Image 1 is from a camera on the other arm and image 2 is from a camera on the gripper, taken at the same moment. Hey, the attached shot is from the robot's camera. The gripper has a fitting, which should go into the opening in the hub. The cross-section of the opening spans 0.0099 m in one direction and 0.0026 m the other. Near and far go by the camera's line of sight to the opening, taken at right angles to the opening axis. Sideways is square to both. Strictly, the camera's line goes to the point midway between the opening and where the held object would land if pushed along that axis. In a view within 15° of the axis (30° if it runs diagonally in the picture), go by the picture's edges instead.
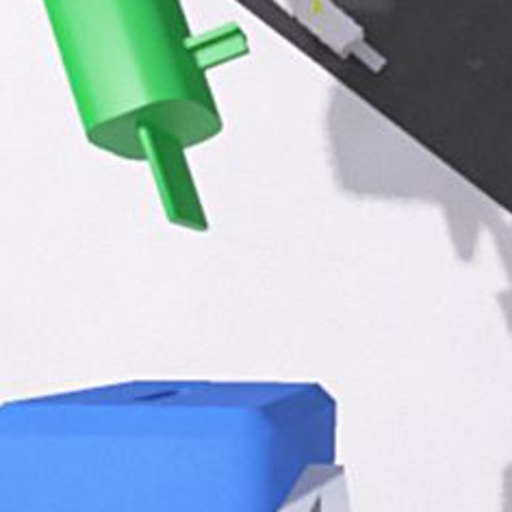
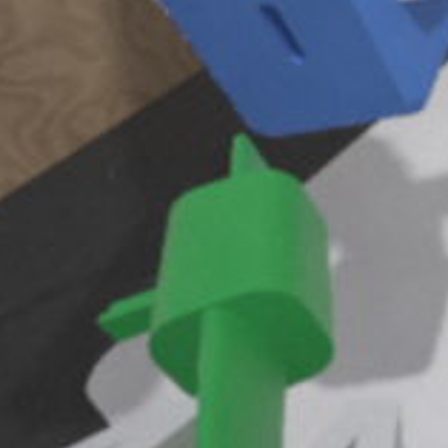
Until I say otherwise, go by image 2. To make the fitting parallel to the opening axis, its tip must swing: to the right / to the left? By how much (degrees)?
right, 14 degrees
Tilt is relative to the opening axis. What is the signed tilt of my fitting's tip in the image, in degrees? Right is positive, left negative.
-14°
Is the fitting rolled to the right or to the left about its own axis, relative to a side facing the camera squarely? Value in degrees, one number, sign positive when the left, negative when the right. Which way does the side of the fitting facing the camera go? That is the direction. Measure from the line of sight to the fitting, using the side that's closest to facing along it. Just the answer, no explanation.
+28
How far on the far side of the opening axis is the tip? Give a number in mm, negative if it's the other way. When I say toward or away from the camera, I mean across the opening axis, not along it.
+3.1
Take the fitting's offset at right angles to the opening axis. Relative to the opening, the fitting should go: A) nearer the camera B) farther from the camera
A
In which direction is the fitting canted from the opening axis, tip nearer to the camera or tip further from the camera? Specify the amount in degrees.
further, 17 degrees
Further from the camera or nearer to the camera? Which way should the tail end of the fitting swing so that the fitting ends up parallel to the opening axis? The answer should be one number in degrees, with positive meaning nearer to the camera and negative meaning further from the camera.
-17
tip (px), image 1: x=190, y=226
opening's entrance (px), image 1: x=163, y=394
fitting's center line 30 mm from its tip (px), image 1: x=118, y=12
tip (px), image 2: x=255, y=160
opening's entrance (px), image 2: x=282, y=34
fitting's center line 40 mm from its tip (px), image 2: x=242, y=422
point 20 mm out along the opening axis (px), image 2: x=219, y=124
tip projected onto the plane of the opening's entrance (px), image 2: x=311, y=69
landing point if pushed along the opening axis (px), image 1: x=181, y=388
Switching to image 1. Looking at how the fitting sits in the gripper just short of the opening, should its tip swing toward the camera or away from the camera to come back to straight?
Its tip should swing 11° away from the camera.
